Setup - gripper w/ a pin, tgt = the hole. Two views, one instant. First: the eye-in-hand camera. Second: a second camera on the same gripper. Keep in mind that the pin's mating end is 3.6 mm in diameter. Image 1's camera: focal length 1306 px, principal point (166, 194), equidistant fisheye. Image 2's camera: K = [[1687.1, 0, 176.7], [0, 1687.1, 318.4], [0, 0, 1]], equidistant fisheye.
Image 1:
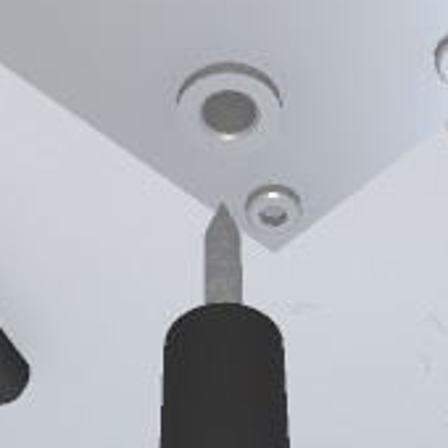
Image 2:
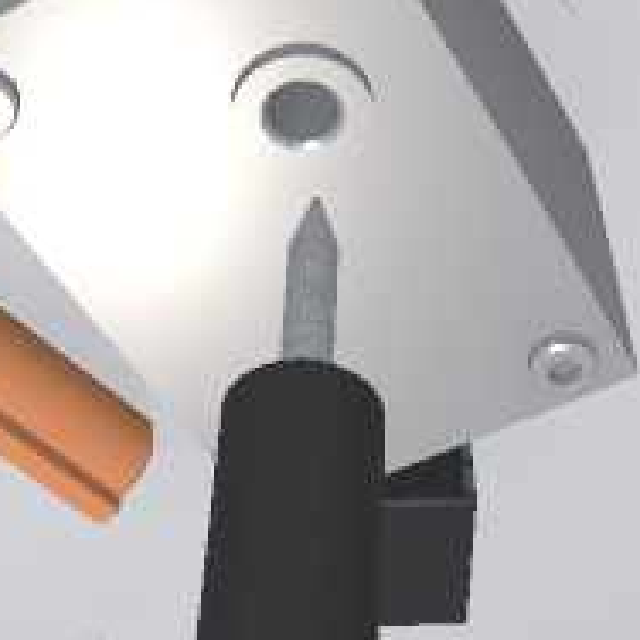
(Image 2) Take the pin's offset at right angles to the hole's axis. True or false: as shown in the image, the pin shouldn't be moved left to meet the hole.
False
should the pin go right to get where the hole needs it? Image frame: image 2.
no
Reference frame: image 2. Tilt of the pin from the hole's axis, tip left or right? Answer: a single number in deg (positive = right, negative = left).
3
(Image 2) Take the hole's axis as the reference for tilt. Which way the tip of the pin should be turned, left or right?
It should be turned to the left.
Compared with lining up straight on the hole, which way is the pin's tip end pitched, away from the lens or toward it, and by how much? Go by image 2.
Toward the lens, 4°
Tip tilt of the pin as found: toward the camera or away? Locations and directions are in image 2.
As found, the tip is tilted 4° toward the camera.
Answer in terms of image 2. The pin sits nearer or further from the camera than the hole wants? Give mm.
Nearer, 1.3 mm.
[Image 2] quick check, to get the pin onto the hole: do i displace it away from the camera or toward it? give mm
away from the camera, 1.3 mm
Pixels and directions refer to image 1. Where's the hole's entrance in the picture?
(228, 115)
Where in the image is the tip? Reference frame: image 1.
(222, 204)
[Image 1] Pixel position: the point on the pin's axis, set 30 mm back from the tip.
(224, 421)
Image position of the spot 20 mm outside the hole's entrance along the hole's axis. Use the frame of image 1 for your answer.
(225, 243)
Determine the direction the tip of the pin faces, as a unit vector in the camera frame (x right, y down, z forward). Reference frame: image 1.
[0.03, -0.59, 0.81]
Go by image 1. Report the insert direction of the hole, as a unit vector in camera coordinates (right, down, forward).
[0.05, -0.66, 0.75]
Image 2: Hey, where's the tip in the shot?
(316, 199)
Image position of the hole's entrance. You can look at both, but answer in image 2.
(302, 115)
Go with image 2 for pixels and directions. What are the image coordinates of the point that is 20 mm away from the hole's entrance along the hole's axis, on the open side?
(304, 276)
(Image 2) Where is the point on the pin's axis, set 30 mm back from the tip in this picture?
(295, 527)
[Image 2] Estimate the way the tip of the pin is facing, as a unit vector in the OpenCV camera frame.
[0.10, -0.71, 0.70]
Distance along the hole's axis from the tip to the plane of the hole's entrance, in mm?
12.8 mm
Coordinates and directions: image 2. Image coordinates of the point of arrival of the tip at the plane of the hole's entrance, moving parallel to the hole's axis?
(314, 102)
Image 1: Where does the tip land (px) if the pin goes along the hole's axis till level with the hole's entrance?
(224, 126)
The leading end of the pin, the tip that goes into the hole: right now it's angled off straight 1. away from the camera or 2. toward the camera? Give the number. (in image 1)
1
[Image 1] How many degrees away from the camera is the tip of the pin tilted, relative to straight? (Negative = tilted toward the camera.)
5°
